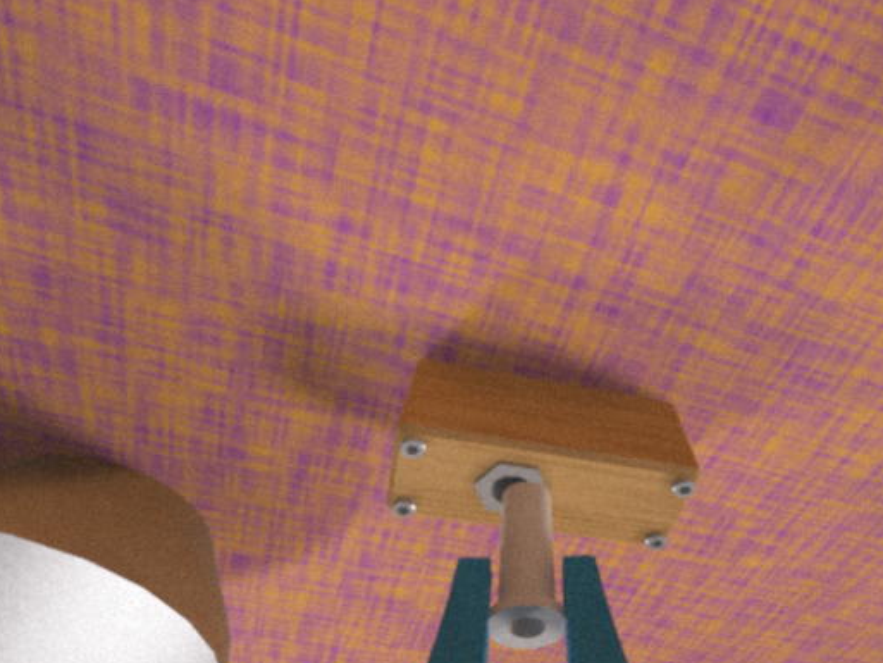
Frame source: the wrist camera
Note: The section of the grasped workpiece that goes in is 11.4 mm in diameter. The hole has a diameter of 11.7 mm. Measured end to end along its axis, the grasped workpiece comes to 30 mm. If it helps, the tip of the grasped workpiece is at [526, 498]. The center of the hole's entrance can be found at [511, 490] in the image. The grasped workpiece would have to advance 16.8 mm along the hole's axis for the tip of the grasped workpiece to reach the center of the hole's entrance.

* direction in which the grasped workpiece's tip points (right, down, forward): [-0.03, -0.52, 0.86]
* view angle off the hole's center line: 48°
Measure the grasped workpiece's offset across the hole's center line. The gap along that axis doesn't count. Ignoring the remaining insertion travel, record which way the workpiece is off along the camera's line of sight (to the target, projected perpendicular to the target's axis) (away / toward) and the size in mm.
Toward, 16.2 mm
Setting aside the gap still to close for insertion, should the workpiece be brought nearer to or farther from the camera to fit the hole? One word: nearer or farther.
farther
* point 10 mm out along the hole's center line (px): [510, 520]
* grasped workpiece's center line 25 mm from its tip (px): [526, 602]
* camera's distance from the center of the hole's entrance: 15.2 cm
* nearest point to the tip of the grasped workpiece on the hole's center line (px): [510, 542]
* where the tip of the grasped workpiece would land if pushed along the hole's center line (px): [525, 447]
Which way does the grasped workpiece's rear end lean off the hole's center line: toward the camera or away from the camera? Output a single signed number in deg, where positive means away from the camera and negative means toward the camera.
2
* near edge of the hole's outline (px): [511, 475]
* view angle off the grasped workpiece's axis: 51°
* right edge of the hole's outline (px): [532, 490]
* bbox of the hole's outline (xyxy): [490, 475, 532, 504]
